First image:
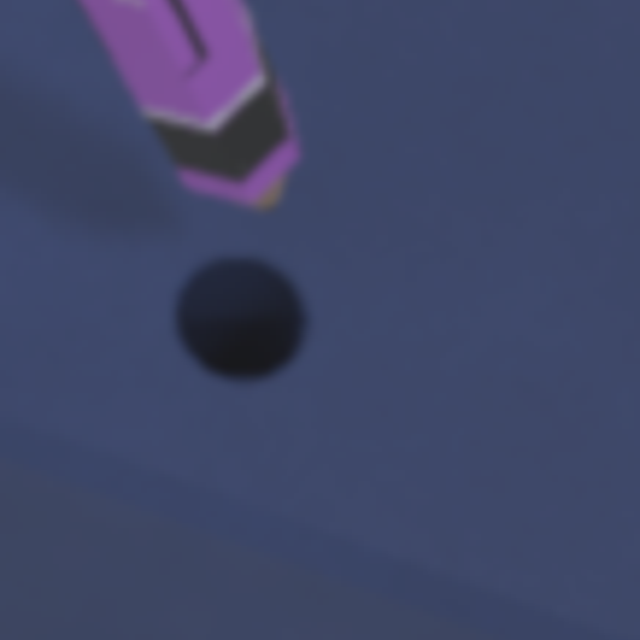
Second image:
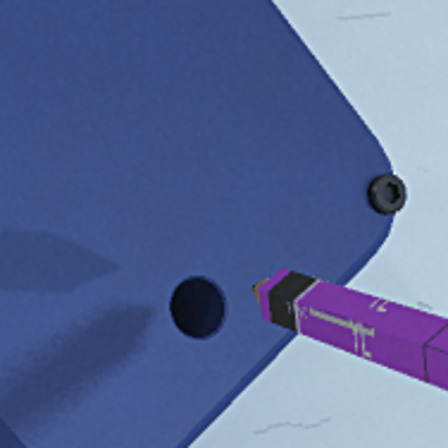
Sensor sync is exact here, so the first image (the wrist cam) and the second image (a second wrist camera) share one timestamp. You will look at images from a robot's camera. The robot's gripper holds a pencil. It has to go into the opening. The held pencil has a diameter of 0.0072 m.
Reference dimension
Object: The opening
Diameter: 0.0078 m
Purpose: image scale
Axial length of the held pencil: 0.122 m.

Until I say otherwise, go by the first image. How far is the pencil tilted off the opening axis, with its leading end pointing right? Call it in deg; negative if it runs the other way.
15

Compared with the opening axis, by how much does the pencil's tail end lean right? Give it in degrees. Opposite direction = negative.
-15
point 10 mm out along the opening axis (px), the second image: (233, 298)
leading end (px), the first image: (268, 204)
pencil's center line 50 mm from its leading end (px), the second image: (439, 352)

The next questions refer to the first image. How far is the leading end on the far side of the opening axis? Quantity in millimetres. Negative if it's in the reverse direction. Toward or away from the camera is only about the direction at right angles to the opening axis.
0.8
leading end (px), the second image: (254, 288)
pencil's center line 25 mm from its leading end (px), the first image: (181, 35)
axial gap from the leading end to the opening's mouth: 16.9 mm
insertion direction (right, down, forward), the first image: [-0.01, 0.48, 0.88]
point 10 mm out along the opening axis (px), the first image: (257, 260)
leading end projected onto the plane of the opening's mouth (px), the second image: (193, 304)
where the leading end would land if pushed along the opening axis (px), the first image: (239, 303)

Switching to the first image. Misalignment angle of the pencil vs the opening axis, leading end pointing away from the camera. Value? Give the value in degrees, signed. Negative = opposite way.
6

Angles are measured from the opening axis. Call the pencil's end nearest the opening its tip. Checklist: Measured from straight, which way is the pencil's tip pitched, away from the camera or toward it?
The tip is pitched 6° away from the camera.
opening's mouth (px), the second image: (198, 307)
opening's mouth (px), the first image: (240, 316)
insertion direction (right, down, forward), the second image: [-0.35, -0.01, 0.94]
